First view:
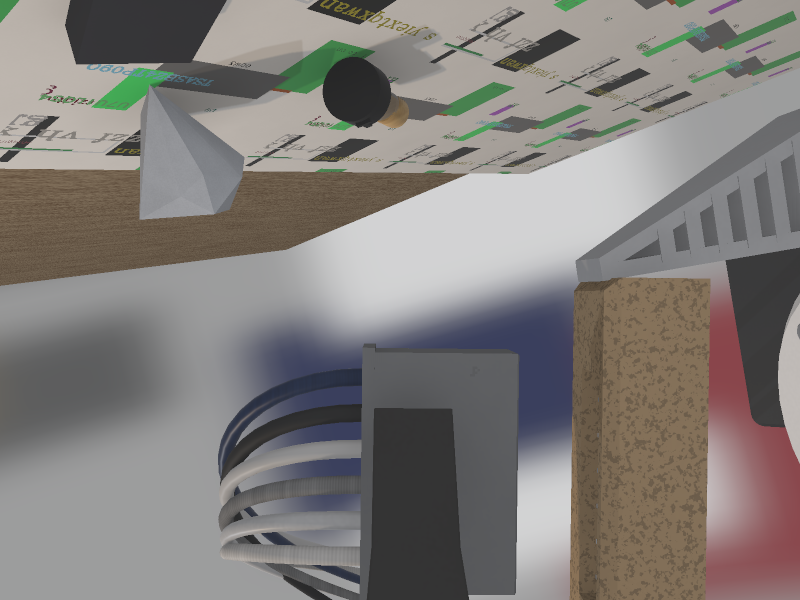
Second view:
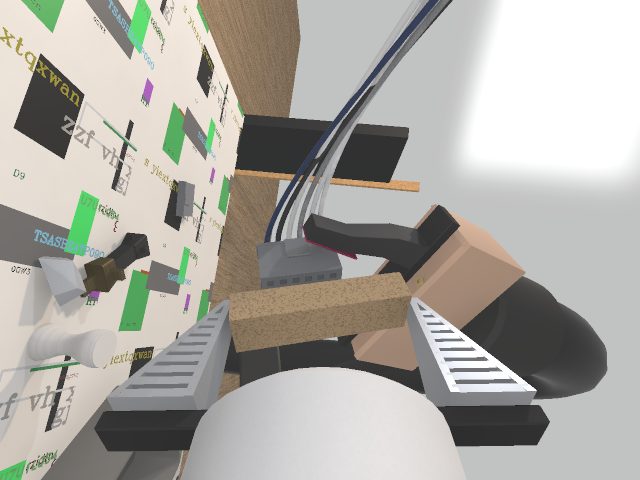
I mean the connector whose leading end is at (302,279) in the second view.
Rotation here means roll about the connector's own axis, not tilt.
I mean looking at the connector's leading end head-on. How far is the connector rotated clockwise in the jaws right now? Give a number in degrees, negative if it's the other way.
-31.3

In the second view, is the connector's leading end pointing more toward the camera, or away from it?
toward

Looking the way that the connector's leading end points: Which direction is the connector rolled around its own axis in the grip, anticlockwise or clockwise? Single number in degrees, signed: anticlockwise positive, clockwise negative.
-31.3

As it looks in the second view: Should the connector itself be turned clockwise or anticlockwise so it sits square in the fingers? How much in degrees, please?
clockwise, 31.3 deg

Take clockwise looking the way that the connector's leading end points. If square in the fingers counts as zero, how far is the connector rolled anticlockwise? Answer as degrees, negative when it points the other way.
-31.3
